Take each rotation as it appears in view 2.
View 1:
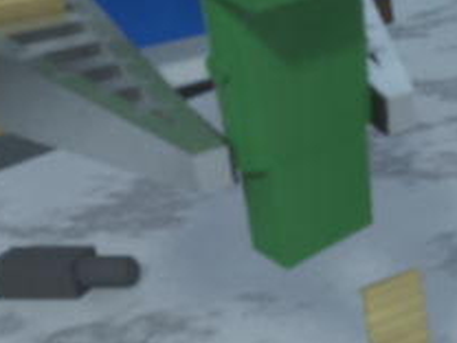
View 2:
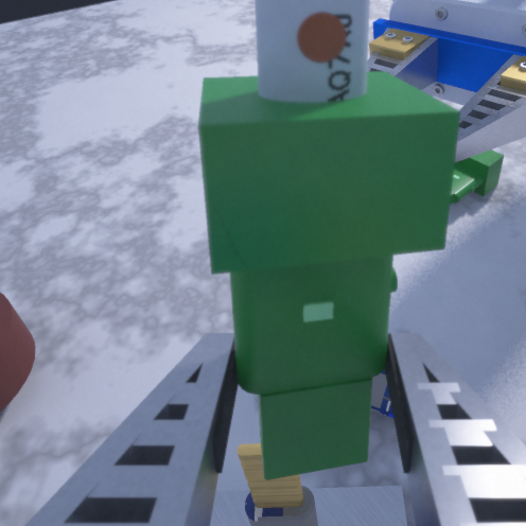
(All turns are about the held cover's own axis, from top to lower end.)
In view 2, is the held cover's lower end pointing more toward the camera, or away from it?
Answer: away

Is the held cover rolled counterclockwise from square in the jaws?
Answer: yes
